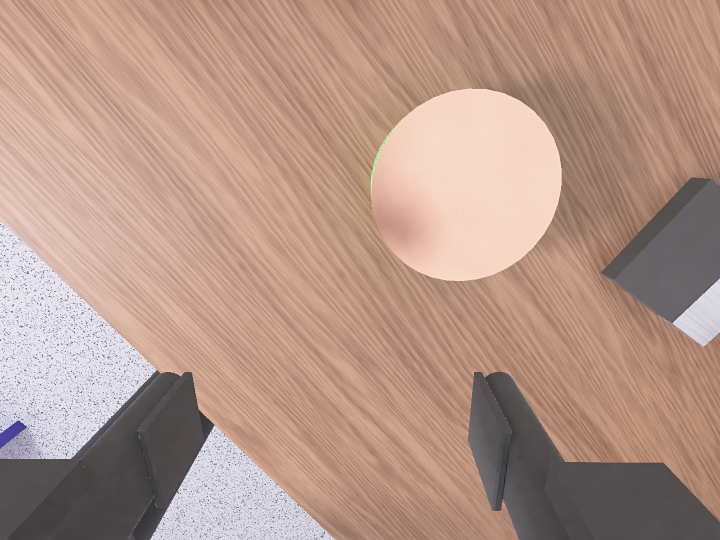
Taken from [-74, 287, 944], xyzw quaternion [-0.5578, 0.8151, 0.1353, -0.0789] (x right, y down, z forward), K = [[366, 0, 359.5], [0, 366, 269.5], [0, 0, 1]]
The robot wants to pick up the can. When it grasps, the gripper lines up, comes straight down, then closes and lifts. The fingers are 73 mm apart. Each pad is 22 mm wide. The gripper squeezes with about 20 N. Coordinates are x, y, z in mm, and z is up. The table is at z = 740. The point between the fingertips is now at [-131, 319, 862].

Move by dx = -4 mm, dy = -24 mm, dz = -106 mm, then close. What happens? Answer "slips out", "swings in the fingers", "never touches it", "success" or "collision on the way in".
collision on the way in

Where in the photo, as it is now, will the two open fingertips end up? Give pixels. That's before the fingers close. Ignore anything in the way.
[326, 268] and [462, 267]

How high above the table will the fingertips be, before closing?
16 mm
